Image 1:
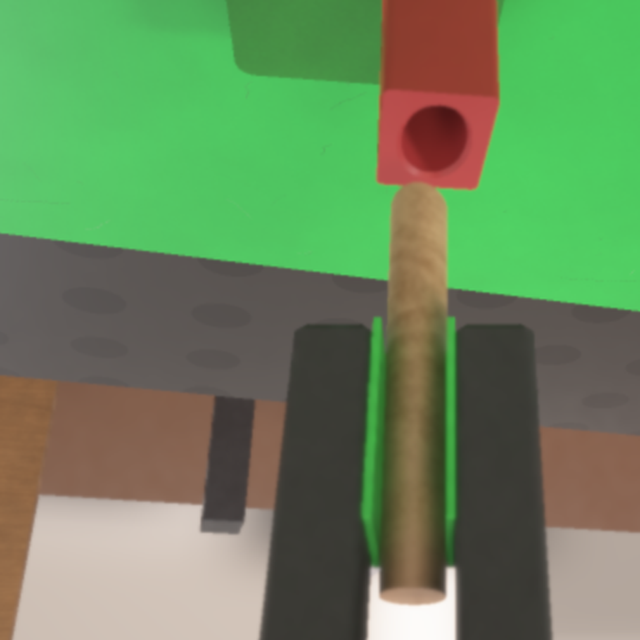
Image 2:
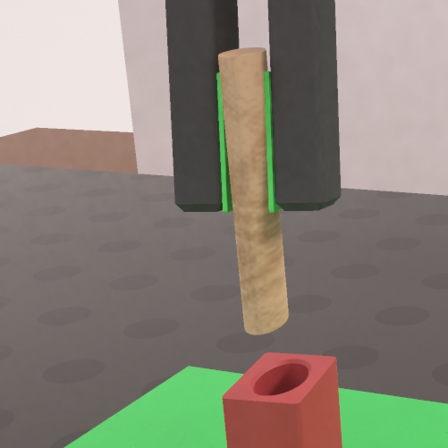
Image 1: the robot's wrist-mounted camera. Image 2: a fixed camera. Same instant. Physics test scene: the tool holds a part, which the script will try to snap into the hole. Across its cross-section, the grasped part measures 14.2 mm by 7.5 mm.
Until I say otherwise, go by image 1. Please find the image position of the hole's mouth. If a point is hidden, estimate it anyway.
x=434, y=144
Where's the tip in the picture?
x=419, y=212
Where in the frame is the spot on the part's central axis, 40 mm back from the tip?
x=414, y=513
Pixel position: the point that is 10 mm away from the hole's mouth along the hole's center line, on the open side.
x=433, y=206
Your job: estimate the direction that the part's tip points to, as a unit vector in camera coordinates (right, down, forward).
[0.00, -0.91, 0.41]
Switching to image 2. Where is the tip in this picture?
x=266, y=320
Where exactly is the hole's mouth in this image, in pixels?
x=281, y=376
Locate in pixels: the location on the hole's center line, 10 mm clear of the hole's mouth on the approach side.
x=277, y=326
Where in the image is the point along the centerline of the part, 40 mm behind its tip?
x=247, y=105
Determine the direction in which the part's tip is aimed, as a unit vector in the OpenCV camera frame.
[0.05, 0.96, 0.28]
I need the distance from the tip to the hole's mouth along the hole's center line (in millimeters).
11.0 mm
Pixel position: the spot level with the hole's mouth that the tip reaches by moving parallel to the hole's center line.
x=271, y=375
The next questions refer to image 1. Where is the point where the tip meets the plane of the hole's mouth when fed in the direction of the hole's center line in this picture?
x=420, y=142
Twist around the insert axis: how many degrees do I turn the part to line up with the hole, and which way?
7°, clockwise
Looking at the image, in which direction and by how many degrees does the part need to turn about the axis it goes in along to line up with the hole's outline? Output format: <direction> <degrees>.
clockwise 7
